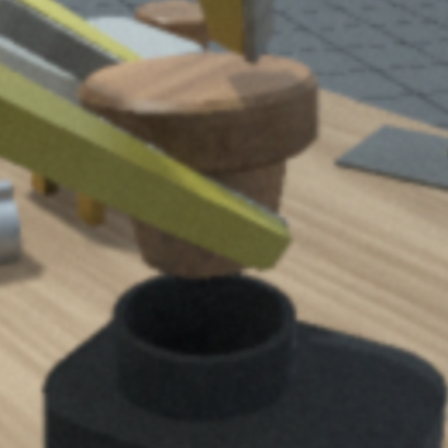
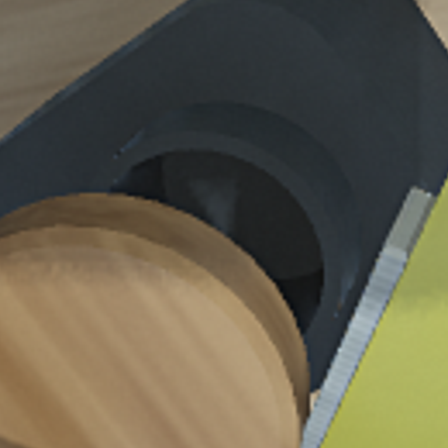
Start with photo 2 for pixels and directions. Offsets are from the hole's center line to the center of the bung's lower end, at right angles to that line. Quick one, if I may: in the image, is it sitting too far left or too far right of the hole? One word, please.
left

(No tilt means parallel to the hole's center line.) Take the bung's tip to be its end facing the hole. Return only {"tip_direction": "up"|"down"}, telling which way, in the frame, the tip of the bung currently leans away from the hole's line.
{"tip_direction": "down"}

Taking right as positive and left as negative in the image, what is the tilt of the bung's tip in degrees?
-5.8°

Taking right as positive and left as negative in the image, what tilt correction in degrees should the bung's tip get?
5.8°

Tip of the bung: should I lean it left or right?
Right.
